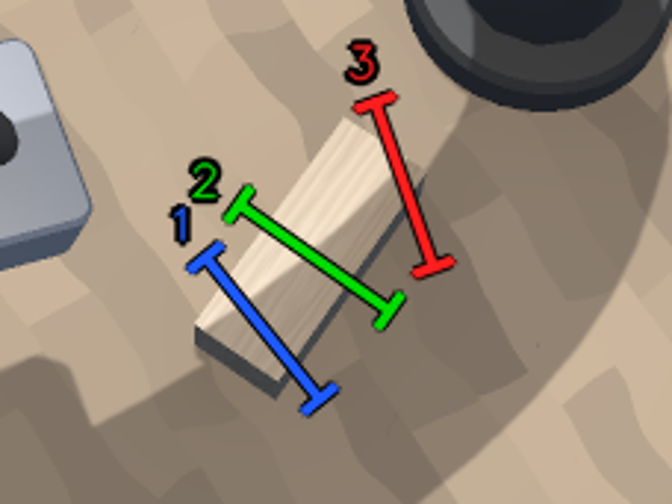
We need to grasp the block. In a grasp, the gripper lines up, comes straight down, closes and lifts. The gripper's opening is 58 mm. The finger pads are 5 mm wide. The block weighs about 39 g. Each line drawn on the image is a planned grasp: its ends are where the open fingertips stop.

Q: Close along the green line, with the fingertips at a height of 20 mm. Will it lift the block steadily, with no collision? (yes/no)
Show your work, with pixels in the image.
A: Open fingertips: [239, 204] and [389, 310]
Way in: clear.
The fingers overlap it by 5 mm from their tips.
Width at the pads: 30 mm
Once gripped, the pads press on it head-on.
Weight: about 39 g
Center of mass: [310, 258], 1 mm horizontally from the middle of where it's gripped
The pads can hold that.
Answer: yes
